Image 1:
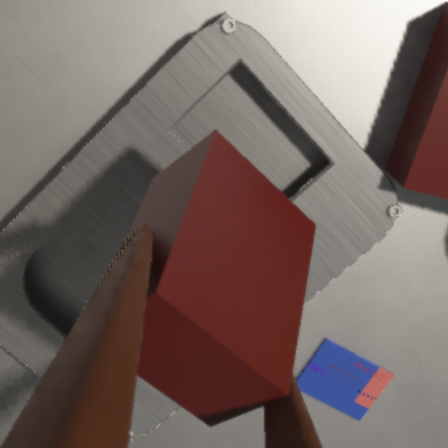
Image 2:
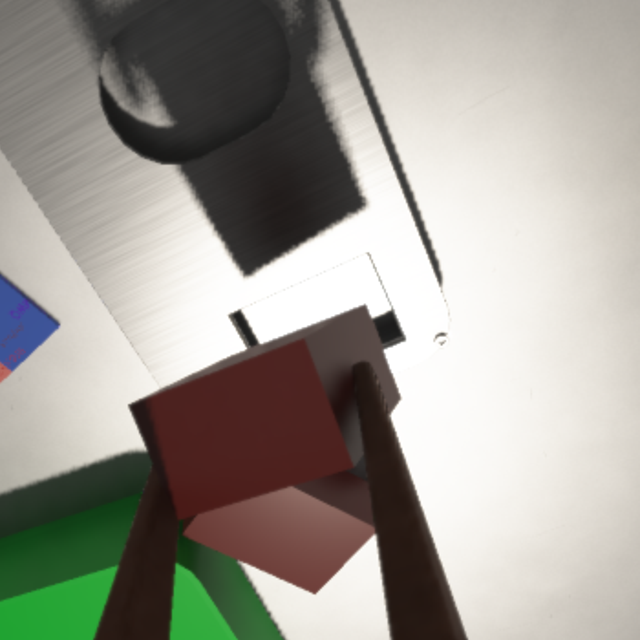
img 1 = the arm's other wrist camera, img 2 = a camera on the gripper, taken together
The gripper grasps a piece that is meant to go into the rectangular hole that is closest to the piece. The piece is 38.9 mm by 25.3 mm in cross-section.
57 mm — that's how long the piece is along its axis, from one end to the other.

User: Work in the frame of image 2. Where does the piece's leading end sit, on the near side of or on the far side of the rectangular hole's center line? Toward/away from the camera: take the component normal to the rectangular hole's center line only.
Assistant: near side

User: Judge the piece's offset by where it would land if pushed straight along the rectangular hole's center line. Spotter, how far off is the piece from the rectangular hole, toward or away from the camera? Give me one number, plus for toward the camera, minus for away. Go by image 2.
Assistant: +8.8 mm

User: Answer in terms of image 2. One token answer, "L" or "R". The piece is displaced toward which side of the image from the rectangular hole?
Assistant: L

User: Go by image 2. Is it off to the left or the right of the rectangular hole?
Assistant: left

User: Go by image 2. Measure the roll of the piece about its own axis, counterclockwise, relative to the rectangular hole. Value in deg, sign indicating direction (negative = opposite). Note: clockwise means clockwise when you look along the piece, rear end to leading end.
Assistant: 0

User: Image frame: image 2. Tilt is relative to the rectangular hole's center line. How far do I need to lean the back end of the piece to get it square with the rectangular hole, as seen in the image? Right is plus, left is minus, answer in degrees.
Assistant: 16°

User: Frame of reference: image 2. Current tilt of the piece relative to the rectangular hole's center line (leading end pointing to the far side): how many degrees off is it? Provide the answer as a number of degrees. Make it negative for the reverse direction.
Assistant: +22
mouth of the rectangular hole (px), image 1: [251, 147]
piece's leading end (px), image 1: [234, 201]
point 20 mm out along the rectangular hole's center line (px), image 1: [255, 160]
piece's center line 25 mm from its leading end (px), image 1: [215, 265]
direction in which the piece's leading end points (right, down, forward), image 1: [0.20, -0.70, 0.69]
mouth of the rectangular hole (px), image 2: [318, 327]
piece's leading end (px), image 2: [313, 376]
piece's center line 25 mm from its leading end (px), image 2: [285, 398]
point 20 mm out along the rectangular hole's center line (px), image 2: [322, 361]
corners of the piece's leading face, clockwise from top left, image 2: [229, 355], [366, 302], [402, 398], [265, 443]
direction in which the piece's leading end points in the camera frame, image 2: [0.31, -0.26, 0.91]
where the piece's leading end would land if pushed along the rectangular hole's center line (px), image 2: [306, 302]
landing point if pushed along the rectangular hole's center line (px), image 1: [230, 166]

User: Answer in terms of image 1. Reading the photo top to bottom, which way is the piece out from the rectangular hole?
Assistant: Toward the bottom

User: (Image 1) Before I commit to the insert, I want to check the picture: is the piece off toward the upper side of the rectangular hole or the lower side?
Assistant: It's off toward the lower side in the picture.
